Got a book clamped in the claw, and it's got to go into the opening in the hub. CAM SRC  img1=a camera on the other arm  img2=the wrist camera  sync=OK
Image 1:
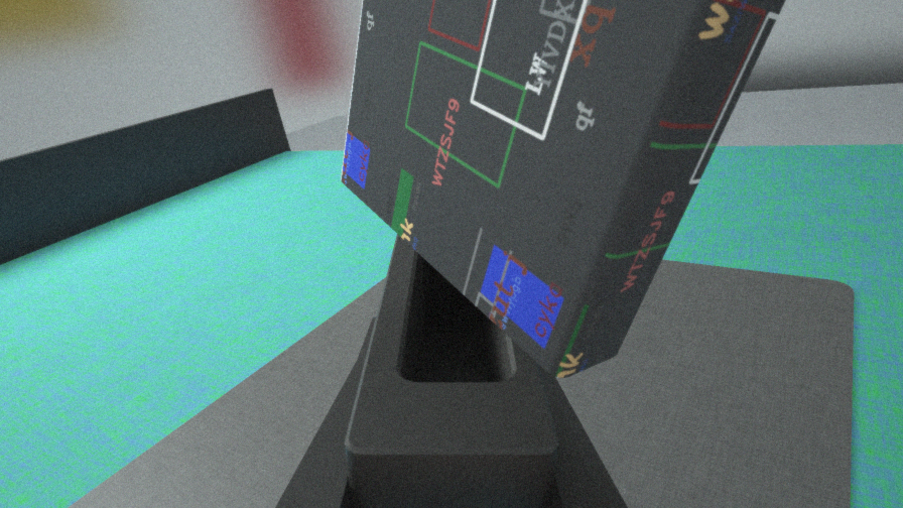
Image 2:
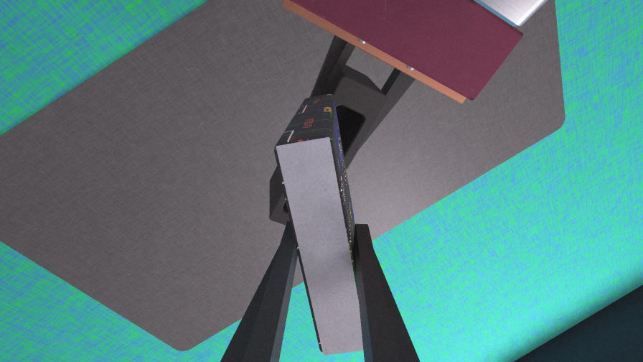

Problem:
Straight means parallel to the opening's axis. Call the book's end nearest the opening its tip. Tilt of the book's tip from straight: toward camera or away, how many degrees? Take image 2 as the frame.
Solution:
Away, 12°
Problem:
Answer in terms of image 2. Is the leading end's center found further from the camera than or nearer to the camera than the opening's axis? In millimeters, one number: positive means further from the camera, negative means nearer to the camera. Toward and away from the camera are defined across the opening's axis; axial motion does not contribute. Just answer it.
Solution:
-7
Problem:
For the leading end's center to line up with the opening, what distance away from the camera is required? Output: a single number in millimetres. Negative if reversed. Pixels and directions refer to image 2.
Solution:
7
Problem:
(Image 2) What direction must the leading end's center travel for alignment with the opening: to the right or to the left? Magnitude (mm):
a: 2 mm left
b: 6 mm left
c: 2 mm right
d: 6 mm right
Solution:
b
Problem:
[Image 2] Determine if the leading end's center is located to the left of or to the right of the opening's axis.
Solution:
Right
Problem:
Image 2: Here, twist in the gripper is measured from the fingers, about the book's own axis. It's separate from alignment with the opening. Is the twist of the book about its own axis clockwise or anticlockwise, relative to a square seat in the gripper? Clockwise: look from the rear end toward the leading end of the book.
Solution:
Anticlockwise
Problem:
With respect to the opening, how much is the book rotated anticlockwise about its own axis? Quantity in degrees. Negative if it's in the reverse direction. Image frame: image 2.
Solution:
37
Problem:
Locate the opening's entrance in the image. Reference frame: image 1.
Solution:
(455, 273)
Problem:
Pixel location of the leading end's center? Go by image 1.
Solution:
(455, 251)
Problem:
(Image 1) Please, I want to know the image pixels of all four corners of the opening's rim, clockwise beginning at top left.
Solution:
(422, 215), (485, 215), (513, 379), (399, 379)
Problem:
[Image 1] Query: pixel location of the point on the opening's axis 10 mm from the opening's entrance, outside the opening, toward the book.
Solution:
(455, 237)
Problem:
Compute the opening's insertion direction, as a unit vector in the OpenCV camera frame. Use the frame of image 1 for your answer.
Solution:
[0.00, 0.91, 0.41]
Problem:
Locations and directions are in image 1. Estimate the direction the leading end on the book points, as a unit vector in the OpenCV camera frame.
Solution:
[-0.21, 0.85, 0.48]
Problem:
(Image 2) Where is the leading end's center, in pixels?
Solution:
(329, 161)
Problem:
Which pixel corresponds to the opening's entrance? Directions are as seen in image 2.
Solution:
(321, 166)
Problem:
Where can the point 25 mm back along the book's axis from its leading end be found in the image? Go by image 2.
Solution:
(329, 173)
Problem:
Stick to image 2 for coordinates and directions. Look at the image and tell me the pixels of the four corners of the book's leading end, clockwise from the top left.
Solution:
(302, 98), (333, 93), (354, 218), (326, 222)
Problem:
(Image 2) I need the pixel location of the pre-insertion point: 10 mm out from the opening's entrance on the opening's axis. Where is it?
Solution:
(323, 173)
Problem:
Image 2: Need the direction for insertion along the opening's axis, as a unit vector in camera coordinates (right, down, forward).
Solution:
[-0.12, -0.48, 0.87]
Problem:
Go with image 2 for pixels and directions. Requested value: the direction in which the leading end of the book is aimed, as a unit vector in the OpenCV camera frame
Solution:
[0.03, -0.33, 0.94]
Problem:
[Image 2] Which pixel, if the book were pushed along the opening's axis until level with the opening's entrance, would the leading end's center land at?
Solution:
(327, 155)
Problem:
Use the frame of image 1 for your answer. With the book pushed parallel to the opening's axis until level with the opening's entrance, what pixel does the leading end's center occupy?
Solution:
(455, 290)
